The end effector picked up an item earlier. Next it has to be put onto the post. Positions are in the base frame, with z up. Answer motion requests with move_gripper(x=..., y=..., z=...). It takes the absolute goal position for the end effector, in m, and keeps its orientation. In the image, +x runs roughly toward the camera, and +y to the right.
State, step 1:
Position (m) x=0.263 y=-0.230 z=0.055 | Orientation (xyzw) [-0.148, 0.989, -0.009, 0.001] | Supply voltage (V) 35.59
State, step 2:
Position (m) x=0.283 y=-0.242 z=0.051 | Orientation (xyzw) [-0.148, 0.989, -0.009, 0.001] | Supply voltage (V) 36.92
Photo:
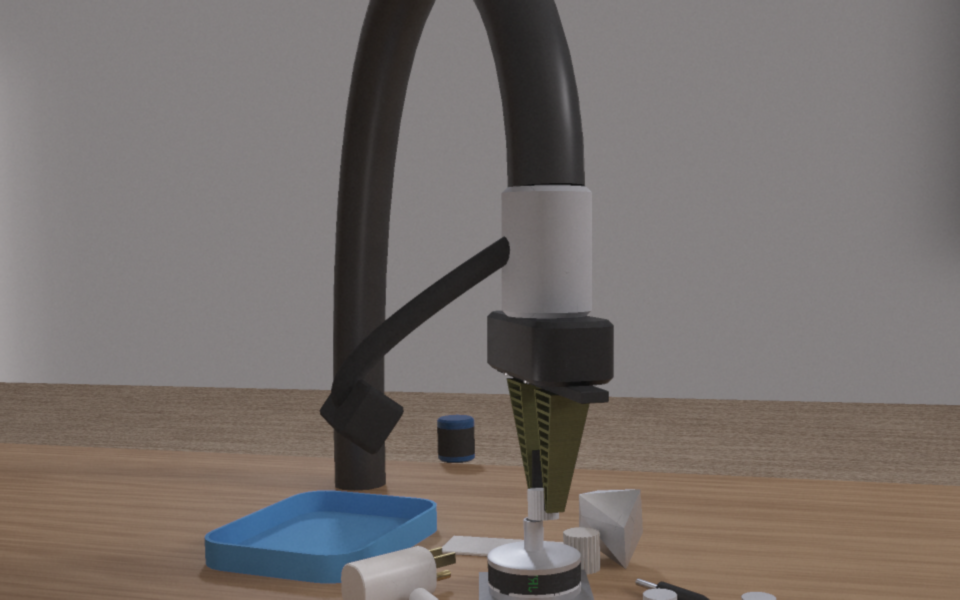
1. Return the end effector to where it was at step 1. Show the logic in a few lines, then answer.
Now at x=0.283 y=-0.242 z=0.051
Move by x=-0.020 y=0.012 z=0.004
x: 0.283 - 0.020 = 0.263
y: -0.242 + 0.012 = -0.230
z: 0.051 + 0.004 = 0.055
=> move_gripper(x=0.263, y=-0.230, z=0.055)
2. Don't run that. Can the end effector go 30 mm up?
move_gripper(x=0.283, y=-0.242, z=0.081)
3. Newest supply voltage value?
36.92 V
